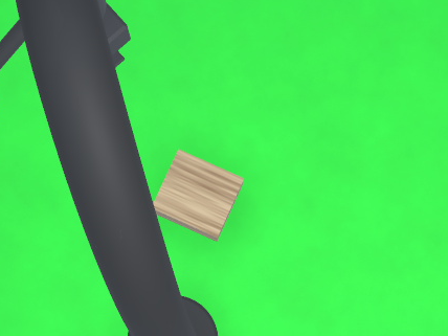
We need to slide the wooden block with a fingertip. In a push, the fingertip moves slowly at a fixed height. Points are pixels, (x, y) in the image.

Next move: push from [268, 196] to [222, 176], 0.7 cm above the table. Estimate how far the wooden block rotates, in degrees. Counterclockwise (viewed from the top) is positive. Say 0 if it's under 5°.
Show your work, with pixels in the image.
In the image, it goes mostly left.
The center of mass is at [198, 196].
The push's line passes above the center of mass.
Pushing left, above the center of mass, turns it counterclockwise.
Answer: 35
